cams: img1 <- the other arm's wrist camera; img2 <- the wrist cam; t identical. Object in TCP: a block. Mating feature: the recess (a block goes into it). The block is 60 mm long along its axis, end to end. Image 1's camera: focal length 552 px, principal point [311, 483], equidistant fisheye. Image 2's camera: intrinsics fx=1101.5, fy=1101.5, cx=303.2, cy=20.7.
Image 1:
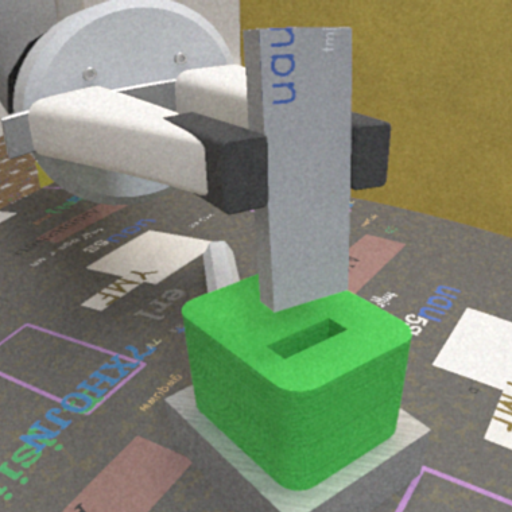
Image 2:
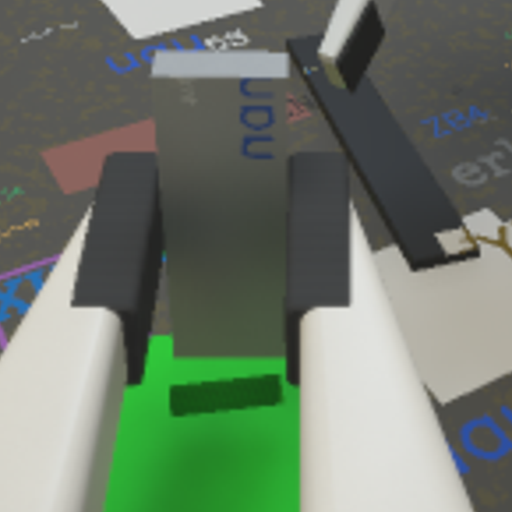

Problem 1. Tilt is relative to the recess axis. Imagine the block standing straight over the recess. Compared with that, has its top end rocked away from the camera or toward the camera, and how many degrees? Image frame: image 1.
Away from the camera, 2 degrees.
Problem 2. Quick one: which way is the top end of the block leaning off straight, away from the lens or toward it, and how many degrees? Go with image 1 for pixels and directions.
Away from the lens, 2°
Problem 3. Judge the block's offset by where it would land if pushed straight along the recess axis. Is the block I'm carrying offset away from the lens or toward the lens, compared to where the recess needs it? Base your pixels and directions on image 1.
It's offset toward the lens.
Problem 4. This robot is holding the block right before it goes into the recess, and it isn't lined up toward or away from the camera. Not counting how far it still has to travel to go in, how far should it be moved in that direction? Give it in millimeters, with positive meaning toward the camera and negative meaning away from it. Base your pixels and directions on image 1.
-1 mm
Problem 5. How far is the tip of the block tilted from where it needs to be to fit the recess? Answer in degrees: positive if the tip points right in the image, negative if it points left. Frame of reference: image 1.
+2°
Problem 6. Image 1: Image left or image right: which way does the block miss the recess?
Image left
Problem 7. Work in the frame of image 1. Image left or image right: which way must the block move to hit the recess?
Image right
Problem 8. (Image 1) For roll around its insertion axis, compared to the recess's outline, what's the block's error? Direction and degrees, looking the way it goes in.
Clockwise 8°
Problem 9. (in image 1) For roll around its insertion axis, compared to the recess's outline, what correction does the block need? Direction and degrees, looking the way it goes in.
Counterclockwise 8°
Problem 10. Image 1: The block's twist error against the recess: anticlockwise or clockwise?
The twist error is clockwise.
